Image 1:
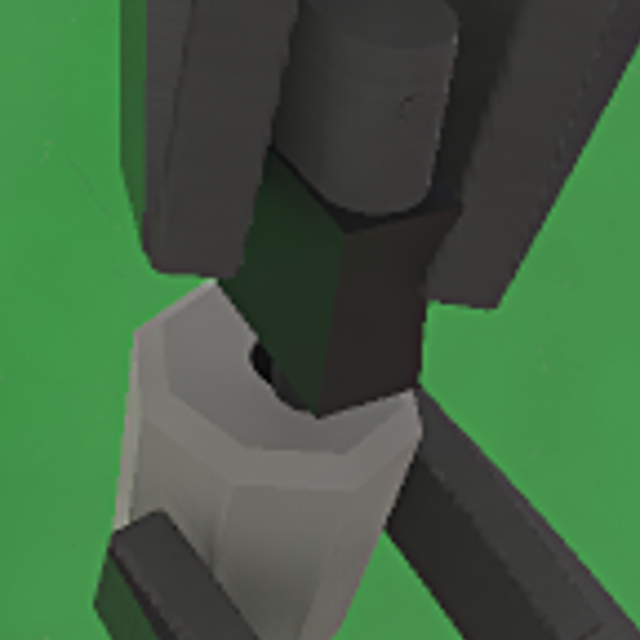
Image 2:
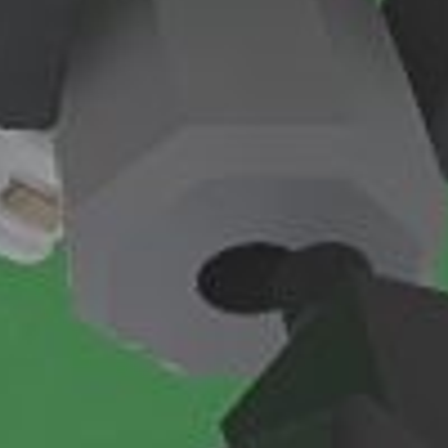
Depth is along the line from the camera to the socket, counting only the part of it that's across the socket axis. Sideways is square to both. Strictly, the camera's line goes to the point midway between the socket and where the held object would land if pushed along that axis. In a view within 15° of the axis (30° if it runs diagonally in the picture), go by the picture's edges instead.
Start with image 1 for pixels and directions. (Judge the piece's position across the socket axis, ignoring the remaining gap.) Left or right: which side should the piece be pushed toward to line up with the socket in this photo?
left

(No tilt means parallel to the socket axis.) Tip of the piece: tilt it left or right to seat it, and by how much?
Left by 4°

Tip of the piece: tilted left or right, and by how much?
Right by 4°

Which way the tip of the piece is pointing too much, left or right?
It points too much to the right.

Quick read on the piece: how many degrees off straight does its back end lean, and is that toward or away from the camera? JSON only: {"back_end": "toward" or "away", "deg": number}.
{"back_end": "toward", "deg": 2}

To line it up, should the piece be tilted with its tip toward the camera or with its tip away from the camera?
Tilt it 2° with its tip toward the camera.

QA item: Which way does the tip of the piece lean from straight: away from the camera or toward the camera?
The tip leans 2° away from the camera.

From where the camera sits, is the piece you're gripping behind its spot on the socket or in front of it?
In front
